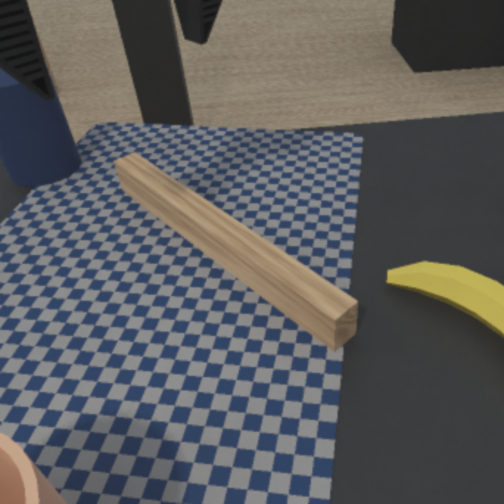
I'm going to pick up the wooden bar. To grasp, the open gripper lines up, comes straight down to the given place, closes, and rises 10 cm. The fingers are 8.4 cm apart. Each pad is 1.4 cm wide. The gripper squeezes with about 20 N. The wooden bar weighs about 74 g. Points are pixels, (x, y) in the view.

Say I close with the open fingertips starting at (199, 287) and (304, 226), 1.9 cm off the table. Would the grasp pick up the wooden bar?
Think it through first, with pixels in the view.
Way in: clear.
The fingers overlap it by 0.9 cm from their tips.
Width at the pads: 1.9 cm
Once gripped, the pads press on it head-on.
Weight: about 74 g
Center of mass: (217, 235), 3.8 cm horizontally from the middle of where it's gripped
The pads can hold that.
Answer: Yes.
